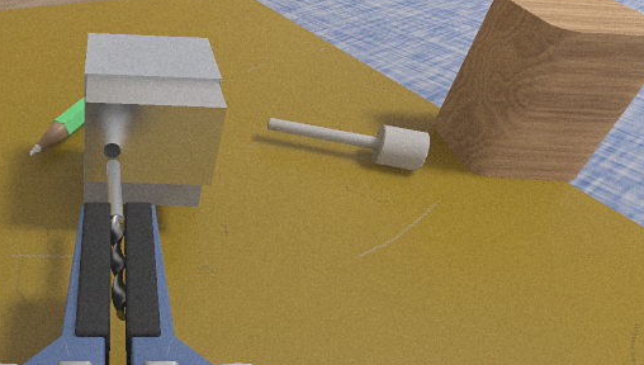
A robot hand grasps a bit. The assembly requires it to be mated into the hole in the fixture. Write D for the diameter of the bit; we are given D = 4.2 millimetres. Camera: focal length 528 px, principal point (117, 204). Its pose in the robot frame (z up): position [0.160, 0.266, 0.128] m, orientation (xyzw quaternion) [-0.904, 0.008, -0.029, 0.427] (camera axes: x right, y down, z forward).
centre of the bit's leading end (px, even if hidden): (113, 164)
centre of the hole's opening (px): (112, 150)
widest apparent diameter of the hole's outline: 18 px
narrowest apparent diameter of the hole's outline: 15 px
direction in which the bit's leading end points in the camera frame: [-0.04, -0.65, 0.76]
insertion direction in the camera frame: [-0.01, -0.63, 0.77]
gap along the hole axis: 3 mm
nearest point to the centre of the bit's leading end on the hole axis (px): (112, 155)
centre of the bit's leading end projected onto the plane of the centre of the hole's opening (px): (113, 159)
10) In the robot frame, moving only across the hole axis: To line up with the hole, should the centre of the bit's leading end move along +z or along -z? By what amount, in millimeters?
+z, 3 mm
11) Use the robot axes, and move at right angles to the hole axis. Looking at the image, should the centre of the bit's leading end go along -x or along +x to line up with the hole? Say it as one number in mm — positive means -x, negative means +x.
0
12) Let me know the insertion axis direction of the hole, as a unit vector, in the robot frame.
[0.03, 1.00, 0.00]
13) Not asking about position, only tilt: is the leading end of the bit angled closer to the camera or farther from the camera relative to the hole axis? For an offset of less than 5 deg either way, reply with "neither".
neither
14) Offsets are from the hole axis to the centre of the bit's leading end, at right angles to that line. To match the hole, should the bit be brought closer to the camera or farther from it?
Closer
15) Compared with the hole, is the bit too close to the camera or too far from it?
Too far
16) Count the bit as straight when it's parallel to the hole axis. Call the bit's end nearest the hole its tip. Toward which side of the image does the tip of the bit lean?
Left
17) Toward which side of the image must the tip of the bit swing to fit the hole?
Right
